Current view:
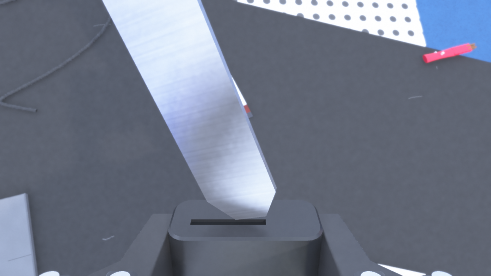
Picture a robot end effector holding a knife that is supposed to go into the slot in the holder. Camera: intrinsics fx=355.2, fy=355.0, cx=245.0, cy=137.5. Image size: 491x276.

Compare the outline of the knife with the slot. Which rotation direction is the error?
Clockwise

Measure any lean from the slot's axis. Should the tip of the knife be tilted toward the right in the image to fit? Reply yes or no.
no

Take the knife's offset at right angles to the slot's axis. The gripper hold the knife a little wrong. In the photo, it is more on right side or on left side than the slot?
Right side

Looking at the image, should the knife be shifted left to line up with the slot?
Yes

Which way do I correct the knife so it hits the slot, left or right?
left
